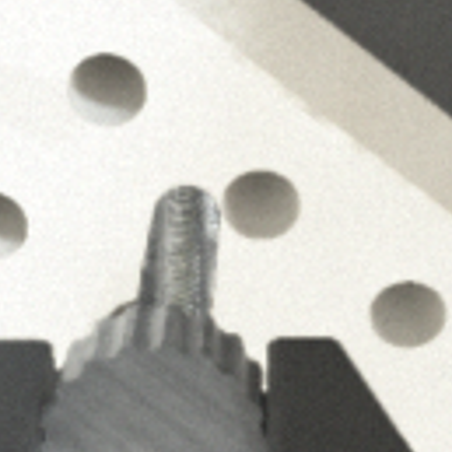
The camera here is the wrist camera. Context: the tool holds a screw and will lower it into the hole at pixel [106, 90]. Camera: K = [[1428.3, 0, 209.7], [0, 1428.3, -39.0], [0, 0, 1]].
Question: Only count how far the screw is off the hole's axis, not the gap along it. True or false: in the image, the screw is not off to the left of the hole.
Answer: True
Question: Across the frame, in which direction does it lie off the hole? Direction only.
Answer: right
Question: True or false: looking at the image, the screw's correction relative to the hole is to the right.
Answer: False
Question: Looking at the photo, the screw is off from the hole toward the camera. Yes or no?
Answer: No
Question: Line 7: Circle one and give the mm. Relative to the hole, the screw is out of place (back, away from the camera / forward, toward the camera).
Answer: Back, away from the camera, 6.1 mm
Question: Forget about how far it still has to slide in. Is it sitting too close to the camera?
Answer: No
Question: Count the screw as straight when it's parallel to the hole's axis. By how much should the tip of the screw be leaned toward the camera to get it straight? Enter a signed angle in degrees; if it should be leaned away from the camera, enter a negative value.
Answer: 5°
